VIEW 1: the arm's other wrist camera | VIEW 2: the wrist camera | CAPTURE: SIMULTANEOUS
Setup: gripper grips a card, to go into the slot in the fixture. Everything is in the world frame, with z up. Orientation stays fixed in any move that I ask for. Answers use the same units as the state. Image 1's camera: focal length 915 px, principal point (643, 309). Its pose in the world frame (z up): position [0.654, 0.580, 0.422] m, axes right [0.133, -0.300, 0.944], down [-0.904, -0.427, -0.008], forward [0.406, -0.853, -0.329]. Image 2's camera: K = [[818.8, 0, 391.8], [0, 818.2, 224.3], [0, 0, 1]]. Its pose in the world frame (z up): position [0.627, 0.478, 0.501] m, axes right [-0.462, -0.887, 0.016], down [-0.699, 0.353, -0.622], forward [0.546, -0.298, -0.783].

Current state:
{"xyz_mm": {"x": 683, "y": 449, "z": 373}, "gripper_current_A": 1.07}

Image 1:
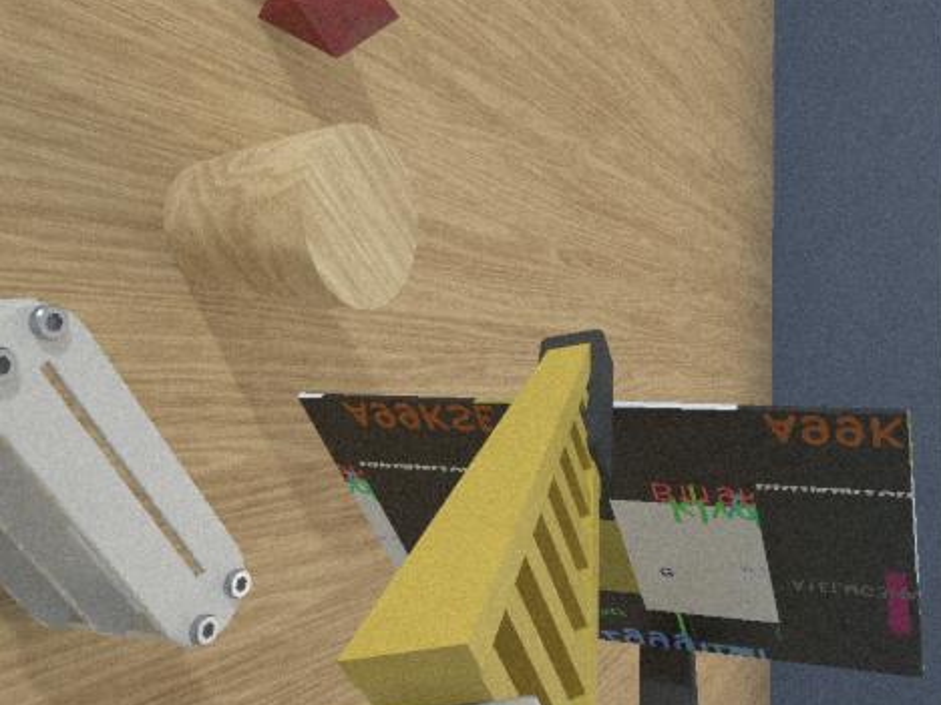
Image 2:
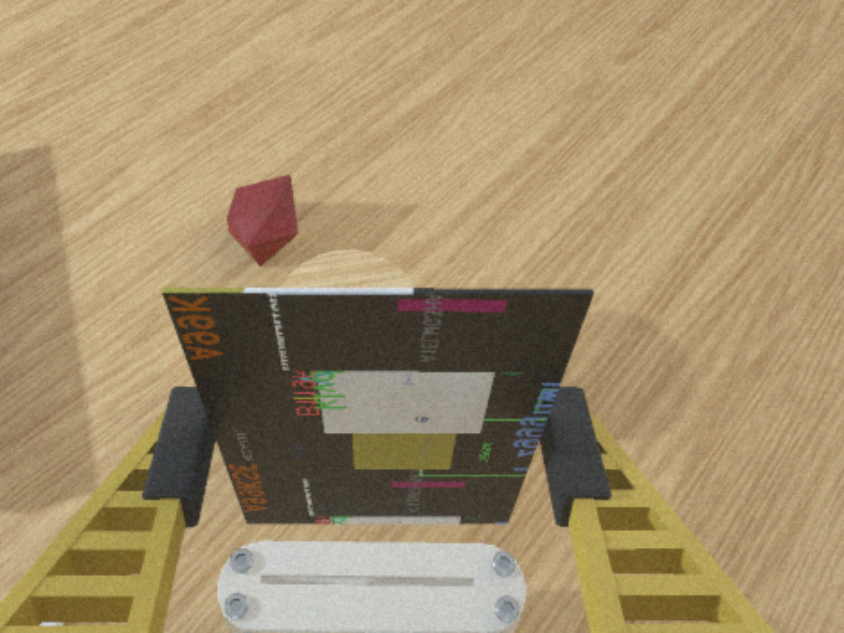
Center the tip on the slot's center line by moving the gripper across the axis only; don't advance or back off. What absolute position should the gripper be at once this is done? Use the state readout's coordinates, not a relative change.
{"x": 686, "y": 450, "z": 373}
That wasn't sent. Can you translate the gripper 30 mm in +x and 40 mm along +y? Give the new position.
{"x": 713, "y": 489, "z": 373}
